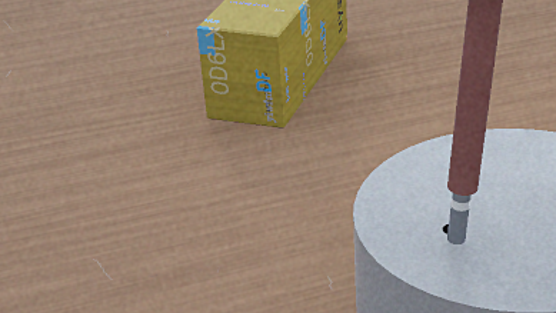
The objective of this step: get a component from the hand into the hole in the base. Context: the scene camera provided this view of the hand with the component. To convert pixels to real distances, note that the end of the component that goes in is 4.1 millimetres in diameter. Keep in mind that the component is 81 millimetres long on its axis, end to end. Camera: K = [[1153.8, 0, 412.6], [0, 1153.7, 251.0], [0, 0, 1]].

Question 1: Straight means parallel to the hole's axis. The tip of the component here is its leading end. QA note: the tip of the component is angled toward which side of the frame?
Left
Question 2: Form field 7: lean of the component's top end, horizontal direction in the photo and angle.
Right, 4°
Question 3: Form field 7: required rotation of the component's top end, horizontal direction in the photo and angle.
Left, 4°
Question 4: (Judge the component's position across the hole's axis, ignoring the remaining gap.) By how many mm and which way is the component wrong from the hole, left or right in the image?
0.9 mm right
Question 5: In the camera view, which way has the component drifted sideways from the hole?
To the right
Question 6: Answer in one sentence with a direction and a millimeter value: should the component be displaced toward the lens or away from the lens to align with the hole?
It should be displaced 4.5 mm away from the lens.
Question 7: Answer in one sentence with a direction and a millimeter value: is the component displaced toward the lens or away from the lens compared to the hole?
It is displaced 4.5 mm toward the lens.
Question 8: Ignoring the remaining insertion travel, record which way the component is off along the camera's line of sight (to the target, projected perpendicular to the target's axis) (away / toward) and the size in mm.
Toward, 4.5 mm
